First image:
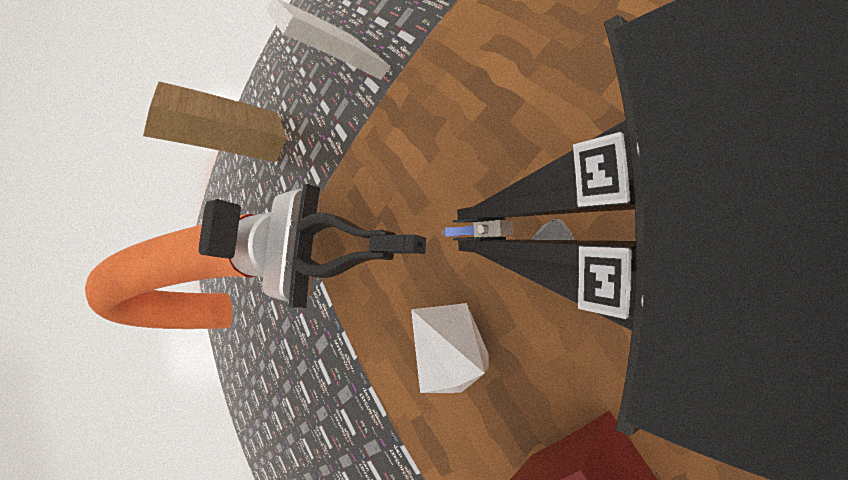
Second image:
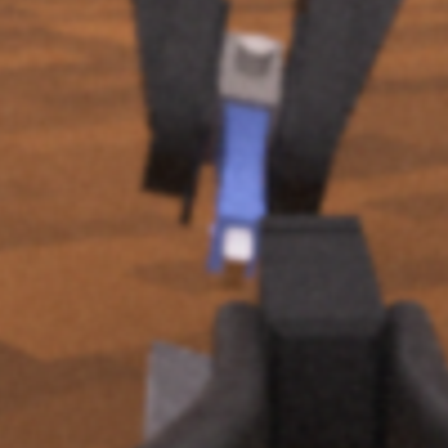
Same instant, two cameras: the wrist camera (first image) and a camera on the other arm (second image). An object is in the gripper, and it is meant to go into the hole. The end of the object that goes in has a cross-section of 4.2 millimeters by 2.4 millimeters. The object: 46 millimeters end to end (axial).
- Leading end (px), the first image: (444, 232)
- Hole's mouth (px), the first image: (420, 244)
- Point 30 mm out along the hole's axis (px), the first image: (466, 243)
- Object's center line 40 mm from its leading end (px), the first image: (497, 228)
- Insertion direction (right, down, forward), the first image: [-0.78, 0.01, 0.63]
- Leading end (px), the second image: (233, 274)
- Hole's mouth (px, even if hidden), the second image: (308, 271)
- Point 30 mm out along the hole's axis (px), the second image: (297, 202)
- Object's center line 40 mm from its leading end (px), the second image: (244, 90)
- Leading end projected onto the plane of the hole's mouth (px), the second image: (234, 310)
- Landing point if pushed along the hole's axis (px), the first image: (425, 233)

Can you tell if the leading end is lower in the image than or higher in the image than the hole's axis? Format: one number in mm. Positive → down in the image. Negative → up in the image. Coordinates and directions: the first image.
-6.2

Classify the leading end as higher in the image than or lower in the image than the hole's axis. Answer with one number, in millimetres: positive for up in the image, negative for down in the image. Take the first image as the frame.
6.2

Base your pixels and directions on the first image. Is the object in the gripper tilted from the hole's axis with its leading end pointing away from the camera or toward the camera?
Away

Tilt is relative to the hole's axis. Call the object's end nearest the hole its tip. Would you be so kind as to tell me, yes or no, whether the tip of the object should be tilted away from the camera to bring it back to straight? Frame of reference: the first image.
No

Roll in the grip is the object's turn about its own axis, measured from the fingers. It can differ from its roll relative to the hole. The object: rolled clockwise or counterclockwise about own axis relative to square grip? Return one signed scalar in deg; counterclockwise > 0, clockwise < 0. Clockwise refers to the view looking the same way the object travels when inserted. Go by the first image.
0

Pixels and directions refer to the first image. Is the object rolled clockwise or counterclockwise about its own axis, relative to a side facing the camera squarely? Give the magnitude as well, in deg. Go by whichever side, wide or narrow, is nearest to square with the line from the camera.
Can't tell exactly from this view: probably between 39 degrees clockwise and 10 degrees counterclockwise. I'd look again from closer, or from another side.

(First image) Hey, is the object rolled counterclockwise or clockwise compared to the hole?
Counterclockwise

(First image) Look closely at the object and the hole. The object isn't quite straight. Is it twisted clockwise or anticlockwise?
anticlockwise

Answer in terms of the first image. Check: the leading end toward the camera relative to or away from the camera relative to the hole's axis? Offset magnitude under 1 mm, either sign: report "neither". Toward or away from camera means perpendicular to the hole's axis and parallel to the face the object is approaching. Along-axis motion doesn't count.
Away

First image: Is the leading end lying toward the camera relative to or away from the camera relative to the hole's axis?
Away
